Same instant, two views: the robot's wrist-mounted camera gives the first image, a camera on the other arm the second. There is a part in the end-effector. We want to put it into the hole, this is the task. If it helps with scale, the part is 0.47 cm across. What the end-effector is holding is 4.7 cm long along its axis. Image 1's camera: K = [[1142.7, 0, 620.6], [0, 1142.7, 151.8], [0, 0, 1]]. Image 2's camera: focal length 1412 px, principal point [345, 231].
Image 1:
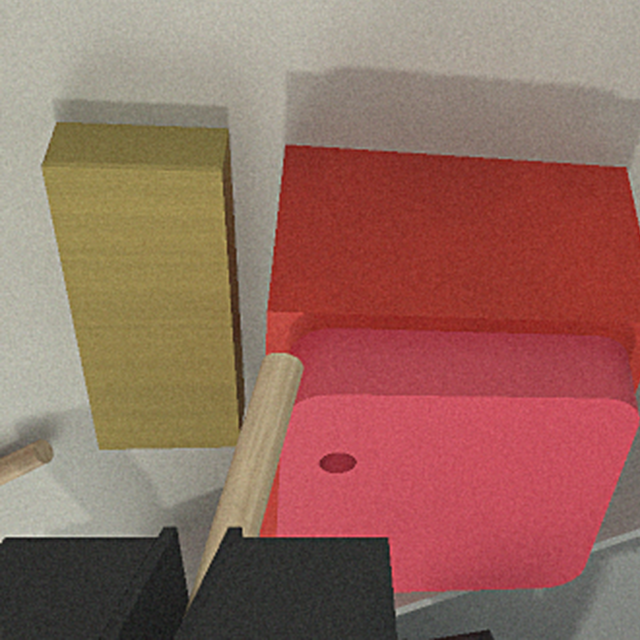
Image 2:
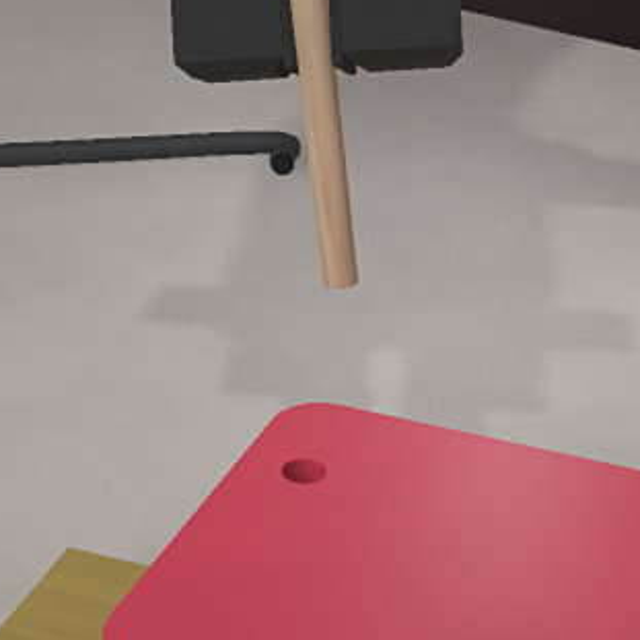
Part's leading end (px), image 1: [282, 365]
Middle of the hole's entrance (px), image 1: [337, 463]
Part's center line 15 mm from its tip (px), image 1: [250, 478]
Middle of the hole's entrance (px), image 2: [303, 471]
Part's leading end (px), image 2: [340, 282]
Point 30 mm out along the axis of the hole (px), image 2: [311, 224]
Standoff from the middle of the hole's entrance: 8.3 mm
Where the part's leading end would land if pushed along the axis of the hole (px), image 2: [338, 338]
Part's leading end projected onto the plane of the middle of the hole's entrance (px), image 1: [287, 310]

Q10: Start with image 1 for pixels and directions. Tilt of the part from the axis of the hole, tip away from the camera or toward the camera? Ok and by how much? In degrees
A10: 0°

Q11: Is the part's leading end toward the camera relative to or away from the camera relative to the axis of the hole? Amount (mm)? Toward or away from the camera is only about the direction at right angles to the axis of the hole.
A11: Toward, 32.0 mm

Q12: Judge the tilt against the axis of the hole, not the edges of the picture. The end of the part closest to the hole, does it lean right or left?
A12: It leans right.
